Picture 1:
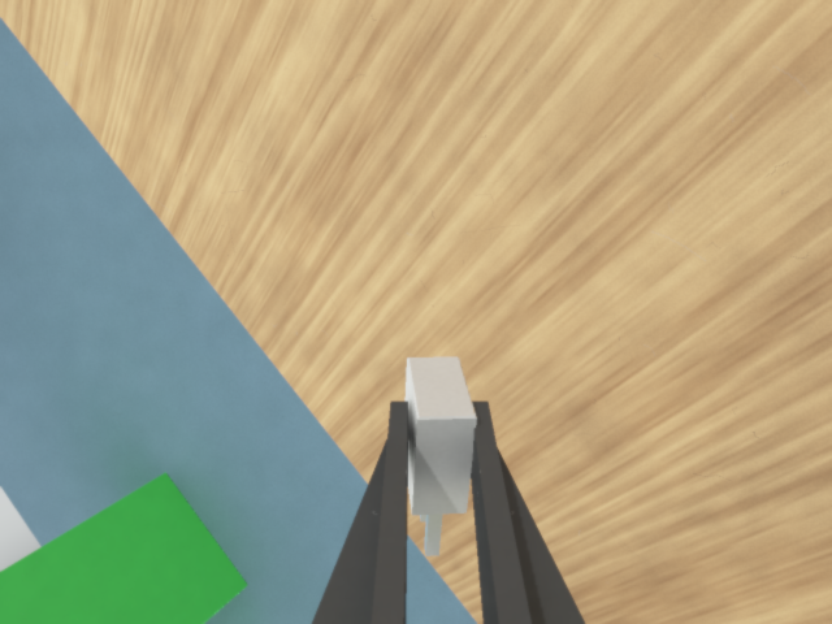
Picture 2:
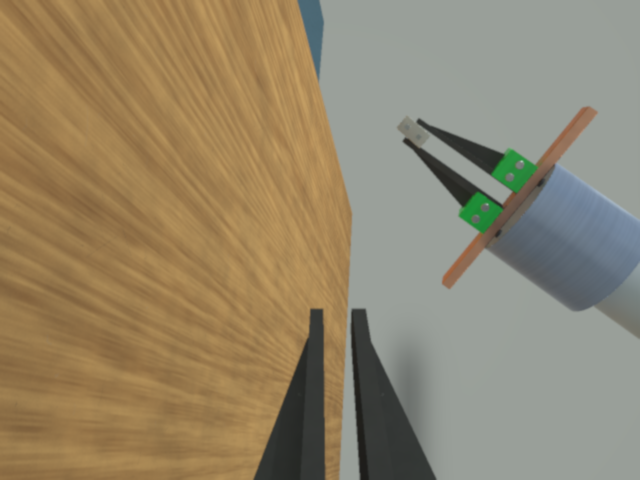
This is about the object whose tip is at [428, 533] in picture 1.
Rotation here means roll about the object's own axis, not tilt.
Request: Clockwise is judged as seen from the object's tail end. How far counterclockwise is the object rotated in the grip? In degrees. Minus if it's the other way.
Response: +6
